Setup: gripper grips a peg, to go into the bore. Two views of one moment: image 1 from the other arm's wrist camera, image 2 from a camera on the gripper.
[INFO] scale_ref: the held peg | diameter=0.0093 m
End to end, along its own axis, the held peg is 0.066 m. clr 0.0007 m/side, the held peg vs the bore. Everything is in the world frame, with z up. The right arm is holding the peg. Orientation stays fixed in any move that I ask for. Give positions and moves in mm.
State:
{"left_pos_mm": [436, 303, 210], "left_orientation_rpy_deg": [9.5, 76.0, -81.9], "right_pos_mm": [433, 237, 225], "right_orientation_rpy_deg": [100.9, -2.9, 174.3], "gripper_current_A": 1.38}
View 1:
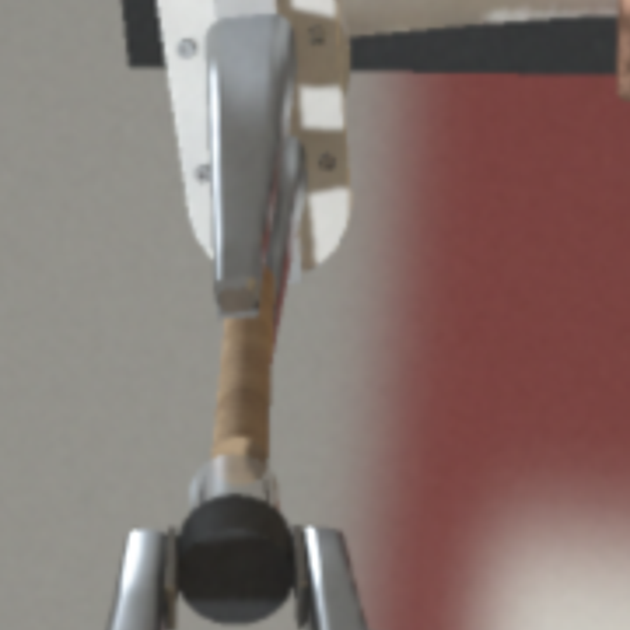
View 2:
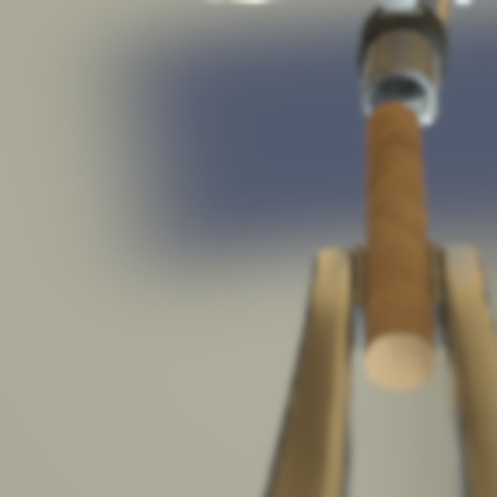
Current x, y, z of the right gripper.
[433, 237, 225]
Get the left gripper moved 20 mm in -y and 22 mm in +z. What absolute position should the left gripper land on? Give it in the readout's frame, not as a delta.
[436, 283, 232]
